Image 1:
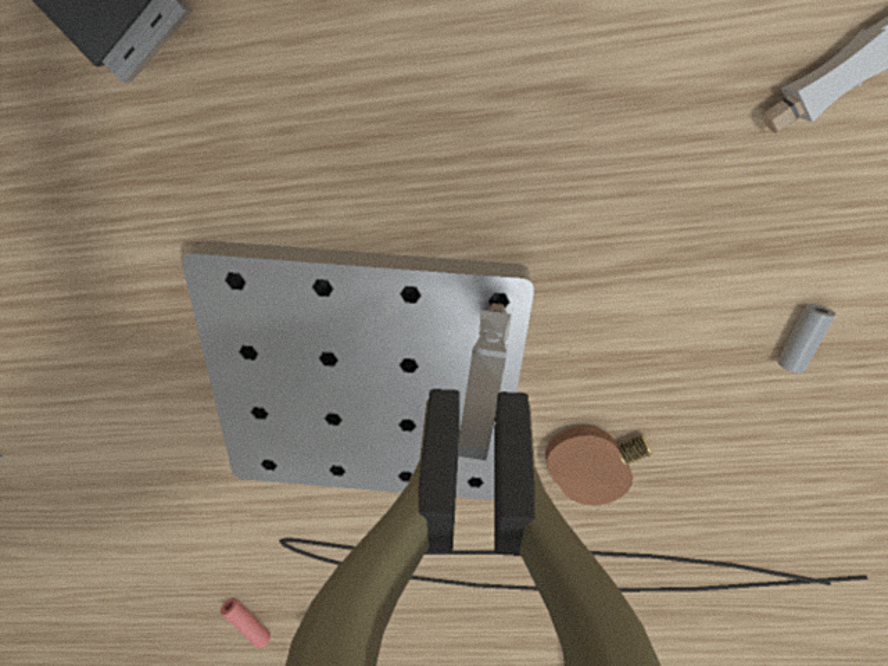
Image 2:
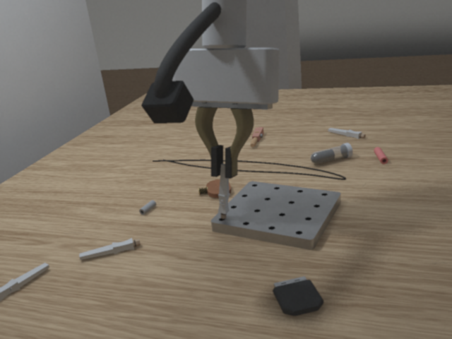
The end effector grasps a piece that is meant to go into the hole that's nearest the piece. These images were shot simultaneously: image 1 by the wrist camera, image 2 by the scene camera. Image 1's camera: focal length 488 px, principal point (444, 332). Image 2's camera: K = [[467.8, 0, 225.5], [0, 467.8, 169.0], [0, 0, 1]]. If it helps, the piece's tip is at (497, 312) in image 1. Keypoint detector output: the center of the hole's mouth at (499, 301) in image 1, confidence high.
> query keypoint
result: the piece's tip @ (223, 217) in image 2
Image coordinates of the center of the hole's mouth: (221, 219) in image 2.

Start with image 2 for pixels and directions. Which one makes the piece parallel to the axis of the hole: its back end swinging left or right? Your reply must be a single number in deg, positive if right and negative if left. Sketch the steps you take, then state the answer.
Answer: Tip at (223, 217)
50 mm back along its center line: (224, 176)
If it were straight, that would be at (218, 176)
The difference has a component of 6.0 px right
At about 0.93 px/mm, that's 6.0 / 0.93 = 6.5 mm
Its back end leans asin(6.5 / 50) = 7° that way, so its tip points left
Answer: -7

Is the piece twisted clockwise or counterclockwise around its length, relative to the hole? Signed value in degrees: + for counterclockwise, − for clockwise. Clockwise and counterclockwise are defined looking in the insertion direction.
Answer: 1

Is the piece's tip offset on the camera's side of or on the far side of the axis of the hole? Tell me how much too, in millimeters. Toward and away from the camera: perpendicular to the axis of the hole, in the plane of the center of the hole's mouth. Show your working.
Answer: Image 2: tip at (223, 217), hole at (221, 219)
Image 1: tip at (497, 312), hole at (499, 301)
Let g be the gap along the axis, d the offset away from image 2's camera, and s the offset to the right in image 2
s ≈ 2.2 mm
In image 2 it looks 2.2 mm out along the axis: 0.87 g + 0.49 d = 2.2
In image 1 it looks 3.5 mm out along the axis: 0.46 g + 0.83 d + 0.31 s = 3.5
Solving: g = 0.9 mm, d = 2.9 mm
Answer: far side, 2.9 mm

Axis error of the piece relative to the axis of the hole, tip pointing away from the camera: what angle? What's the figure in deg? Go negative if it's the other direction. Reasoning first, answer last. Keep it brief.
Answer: If it were straight, the piece would be seen about 61° from end-on
It's seen about 60° from end-on
Its back end leans 61 - 60 = 1° towards the camera, so its tip points away from the camera
Answer: 1
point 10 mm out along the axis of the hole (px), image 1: (500, 316)
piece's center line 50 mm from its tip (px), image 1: (479, 412)
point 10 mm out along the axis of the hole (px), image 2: (220, 211)
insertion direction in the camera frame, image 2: [0.11, 0.91, 0.40]
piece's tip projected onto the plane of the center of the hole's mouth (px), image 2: (223, 217)
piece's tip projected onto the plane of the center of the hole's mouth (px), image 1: (496, 310)
